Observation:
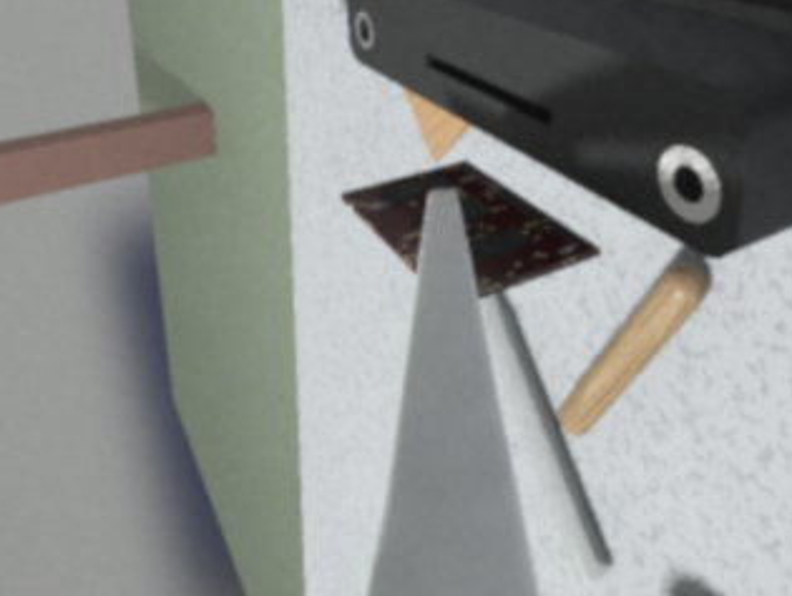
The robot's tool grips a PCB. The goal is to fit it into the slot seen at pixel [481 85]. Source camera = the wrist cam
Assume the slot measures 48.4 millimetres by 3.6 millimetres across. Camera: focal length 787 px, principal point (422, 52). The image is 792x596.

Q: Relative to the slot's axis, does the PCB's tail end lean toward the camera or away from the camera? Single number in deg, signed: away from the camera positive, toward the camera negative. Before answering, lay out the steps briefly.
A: Leading end at (526, 201)
30 mm back along its center line: (396, 241)
If it were straight, that would be at (399, 242)
The difference has a component of 2.1 px away from the camera
At about 2.17 px/mm, that's 2.1 / 2.17 = 1.0 mm
Its tail end leans asin(1.0 / 30) = 2° that way, so its leading end points toward the camera
Answer: 2
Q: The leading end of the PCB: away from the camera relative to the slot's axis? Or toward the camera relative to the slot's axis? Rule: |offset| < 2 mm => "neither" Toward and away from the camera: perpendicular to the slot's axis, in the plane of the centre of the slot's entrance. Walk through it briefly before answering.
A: Leading end at (526, 201), slot at (481, 85)
Gap along the axis ≈ 3.1 mm
Pushed straight in, it lands at (537, 198)
Its miss has a component of 23.6 px toward the camera
Scale that way ≈ 2.55 px/mm
Offset = 23.6 / 2.55 = 9.3 mm
Answer: Toward
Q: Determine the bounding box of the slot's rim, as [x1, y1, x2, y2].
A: [426, 52, 551, 127]
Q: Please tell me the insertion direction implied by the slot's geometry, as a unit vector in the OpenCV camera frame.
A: [0.86, -0.17, 0.48]
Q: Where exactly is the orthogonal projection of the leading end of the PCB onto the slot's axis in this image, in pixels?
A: (470, 88)
